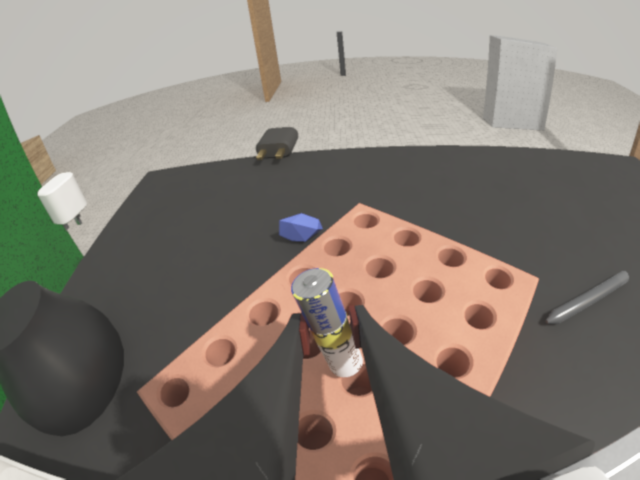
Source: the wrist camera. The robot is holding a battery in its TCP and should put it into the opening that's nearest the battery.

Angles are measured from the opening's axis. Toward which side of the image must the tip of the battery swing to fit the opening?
Left
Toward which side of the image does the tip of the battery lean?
Right
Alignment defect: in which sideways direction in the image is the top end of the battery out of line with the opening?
Left
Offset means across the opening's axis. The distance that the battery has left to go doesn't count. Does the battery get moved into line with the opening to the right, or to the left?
right
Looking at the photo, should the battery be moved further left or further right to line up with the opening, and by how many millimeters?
Further right, 5.3 mm
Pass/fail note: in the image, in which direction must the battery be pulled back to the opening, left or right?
Right
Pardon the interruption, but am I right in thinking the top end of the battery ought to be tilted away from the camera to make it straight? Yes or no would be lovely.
No
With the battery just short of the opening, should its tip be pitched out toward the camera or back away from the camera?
Back away from the camera
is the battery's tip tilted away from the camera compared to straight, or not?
no
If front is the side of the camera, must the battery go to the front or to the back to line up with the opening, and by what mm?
To the front, 4.8 mm.
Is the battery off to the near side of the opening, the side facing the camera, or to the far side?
far
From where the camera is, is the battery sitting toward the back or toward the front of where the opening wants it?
back
